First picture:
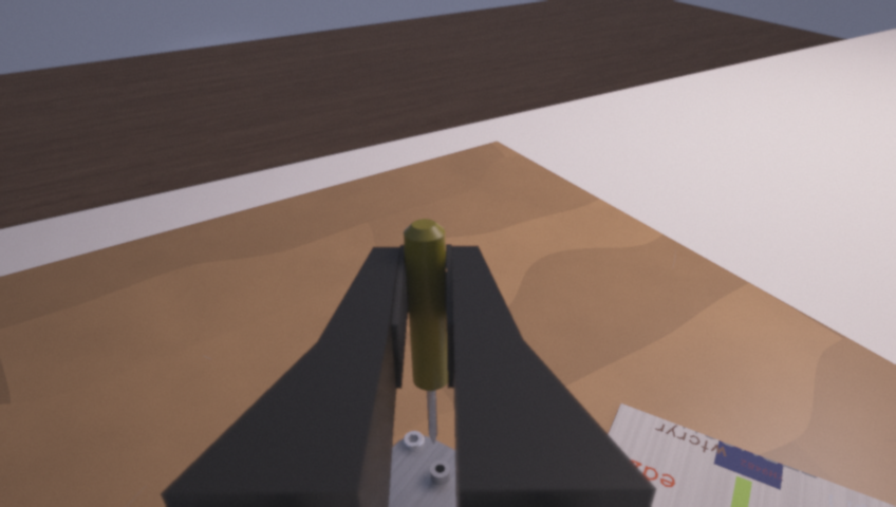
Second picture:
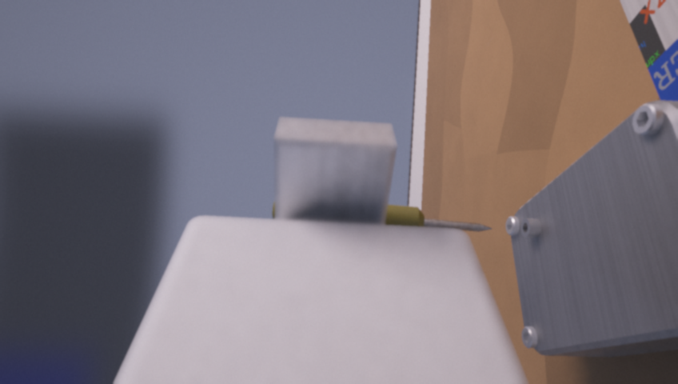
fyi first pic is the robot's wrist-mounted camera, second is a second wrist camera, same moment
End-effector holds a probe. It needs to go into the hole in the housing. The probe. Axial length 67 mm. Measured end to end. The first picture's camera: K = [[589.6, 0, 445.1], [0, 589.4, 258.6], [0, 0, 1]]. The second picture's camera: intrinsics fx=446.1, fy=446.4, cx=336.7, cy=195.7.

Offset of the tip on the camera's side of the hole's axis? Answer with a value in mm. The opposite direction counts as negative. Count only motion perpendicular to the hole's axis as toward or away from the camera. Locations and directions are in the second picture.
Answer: -1.8
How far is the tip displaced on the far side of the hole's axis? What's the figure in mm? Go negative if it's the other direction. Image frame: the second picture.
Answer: 1.8
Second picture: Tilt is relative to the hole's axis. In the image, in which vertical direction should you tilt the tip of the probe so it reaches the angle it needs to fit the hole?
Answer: Up
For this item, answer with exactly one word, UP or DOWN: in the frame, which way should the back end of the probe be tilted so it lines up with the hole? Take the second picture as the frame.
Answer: DOWN
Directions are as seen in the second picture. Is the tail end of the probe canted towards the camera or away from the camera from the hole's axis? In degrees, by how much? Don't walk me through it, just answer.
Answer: 5° away
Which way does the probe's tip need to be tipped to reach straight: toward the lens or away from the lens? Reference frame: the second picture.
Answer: Away from the lens, by 5°.
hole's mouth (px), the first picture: (439, 468)
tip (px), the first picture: (433, 443)
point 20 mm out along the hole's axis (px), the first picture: (438, 421)
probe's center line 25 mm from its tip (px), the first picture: (430, 372)
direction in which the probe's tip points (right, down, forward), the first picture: [0.02, 0.88, 0.48]
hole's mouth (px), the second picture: (525, 227)
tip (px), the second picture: (491, 228)
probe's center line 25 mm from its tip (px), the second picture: (410, 221)
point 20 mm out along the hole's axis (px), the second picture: (460, 225)
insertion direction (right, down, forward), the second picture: [1.00, 0.04, 0.06]
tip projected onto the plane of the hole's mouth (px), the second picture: (522, 229)
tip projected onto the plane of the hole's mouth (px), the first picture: (434, 465)
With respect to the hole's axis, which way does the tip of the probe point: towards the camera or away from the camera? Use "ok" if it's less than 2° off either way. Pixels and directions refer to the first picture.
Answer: towards
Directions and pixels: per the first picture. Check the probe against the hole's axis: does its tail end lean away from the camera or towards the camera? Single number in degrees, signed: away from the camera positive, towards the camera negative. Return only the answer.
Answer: 6
